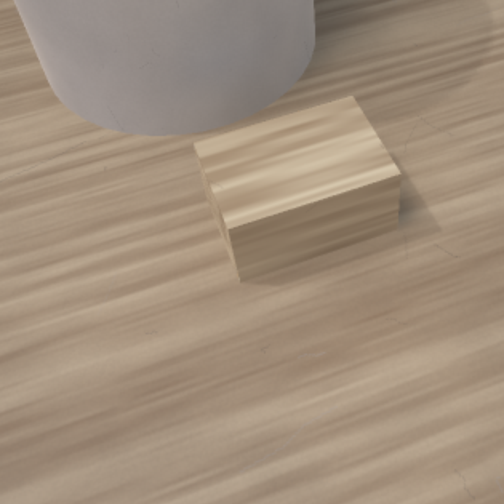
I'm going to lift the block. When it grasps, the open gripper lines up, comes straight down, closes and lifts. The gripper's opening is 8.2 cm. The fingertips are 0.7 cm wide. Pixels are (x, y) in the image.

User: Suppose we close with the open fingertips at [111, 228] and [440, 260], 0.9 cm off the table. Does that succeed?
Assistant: No
